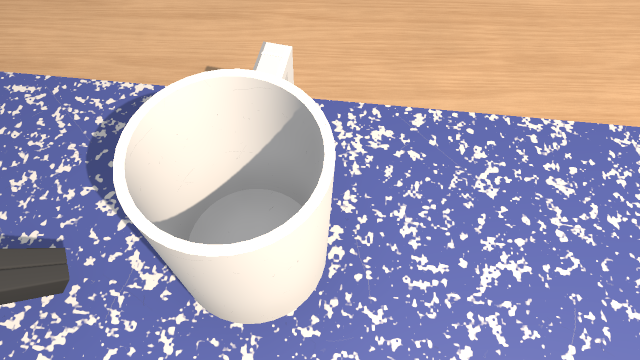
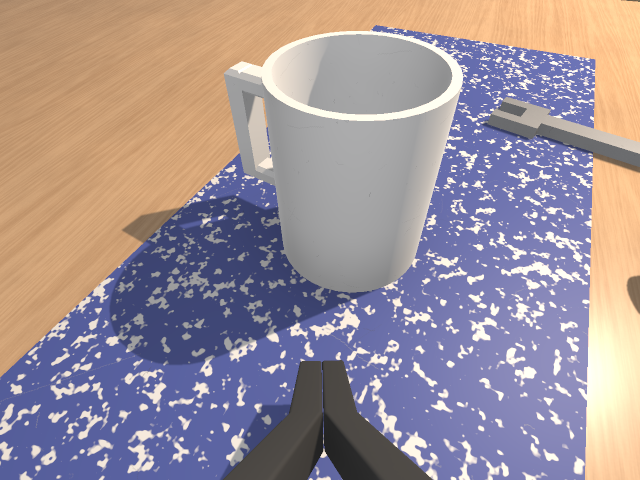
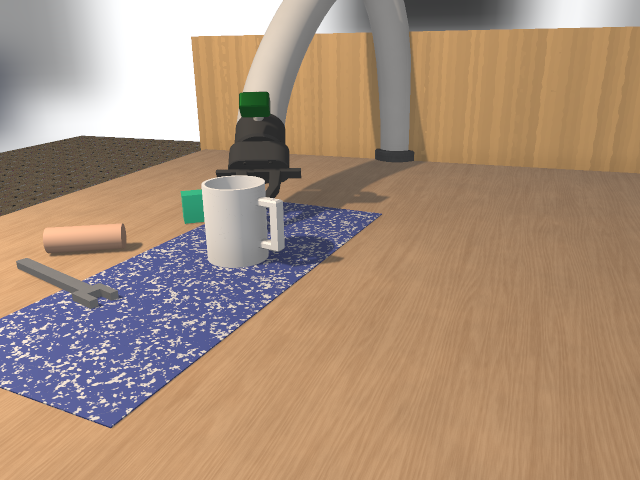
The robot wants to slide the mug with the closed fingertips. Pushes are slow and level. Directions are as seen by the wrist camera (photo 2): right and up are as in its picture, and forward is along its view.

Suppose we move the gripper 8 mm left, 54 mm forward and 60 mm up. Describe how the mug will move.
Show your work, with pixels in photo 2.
The push goes from (322, 378) to (304, 216).
In photo 2, it goes mostly up.
The center of mass is at (340, 174). Projected to the push's height, it's at (339, 212).
The push's line passes left of the center of mass.
Pushing up, left of the center of mass, turns it clockwise.
Answer: It slides, and turns clockwise by about 20° (seen from above).

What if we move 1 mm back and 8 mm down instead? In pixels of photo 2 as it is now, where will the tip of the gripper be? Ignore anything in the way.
(322, 402)

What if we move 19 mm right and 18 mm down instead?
(376, 428)
